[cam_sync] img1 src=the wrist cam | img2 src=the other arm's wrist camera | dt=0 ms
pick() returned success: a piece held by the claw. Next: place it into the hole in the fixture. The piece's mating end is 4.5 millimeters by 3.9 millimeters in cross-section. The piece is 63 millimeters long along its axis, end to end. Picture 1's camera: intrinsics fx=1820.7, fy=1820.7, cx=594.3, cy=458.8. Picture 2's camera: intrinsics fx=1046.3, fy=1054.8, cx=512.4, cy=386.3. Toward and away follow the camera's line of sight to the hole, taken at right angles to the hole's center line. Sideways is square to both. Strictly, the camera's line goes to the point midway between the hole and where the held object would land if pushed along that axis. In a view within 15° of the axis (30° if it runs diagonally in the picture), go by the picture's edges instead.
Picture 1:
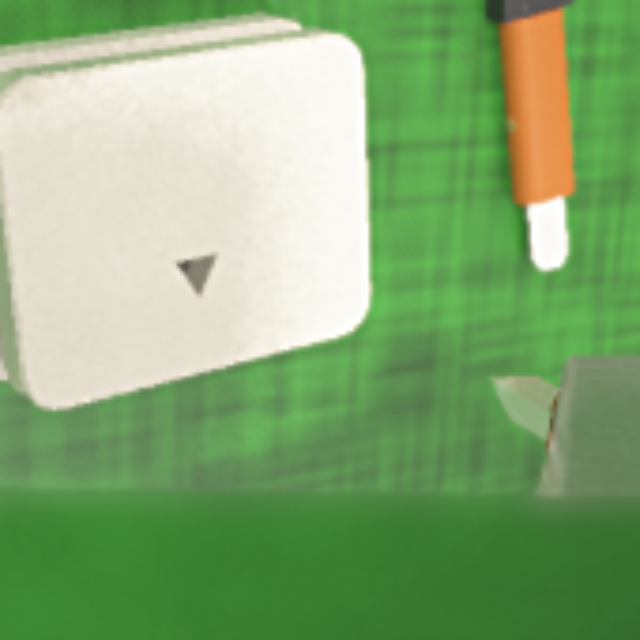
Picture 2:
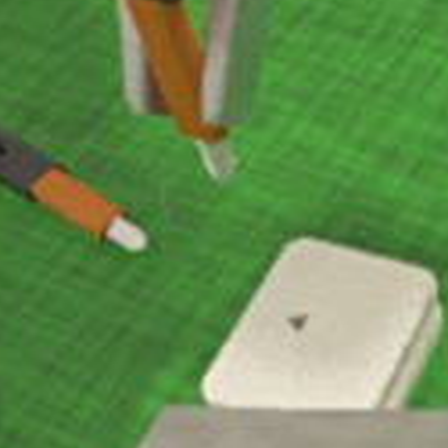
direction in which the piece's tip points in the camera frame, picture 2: [0.07, 0.59, 0.81]
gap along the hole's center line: 44.0 mm
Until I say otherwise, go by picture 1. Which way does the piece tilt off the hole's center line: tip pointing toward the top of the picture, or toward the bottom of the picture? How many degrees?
3° up
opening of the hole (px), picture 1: (197, 271)
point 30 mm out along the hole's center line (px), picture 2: (259, 217)
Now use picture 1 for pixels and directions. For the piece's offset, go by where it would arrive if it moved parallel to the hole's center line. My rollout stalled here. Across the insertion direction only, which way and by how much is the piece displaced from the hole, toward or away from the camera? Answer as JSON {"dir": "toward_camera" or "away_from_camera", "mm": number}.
{"dir": "away_from_camera", "mm": 3.9}
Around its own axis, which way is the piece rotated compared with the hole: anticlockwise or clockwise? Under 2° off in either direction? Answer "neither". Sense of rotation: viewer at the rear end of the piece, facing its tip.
clockwise
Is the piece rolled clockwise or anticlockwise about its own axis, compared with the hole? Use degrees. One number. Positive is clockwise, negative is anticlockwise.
+7
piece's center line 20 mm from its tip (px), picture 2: (182, 73)
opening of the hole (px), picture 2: (298, 321)
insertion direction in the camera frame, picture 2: [0.05, 0.54, 0.84]
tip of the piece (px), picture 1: (502, 385)
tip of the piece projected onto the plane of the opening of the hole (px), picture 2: (287, 340)
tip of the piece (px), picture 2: (223, 178)
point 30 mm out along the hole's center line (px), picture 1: (366, 352)
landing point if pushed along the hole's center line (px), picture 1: (237, 262)
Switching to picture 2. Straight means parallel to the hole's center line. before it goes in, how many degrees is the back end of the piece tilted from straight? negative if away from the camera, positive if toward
-4°
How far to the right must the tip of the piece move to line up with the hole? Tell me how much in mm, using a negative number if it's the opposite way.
+3.2
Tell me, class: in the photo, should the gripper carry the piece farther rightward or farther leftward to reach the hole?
It should carry it farther rightward.
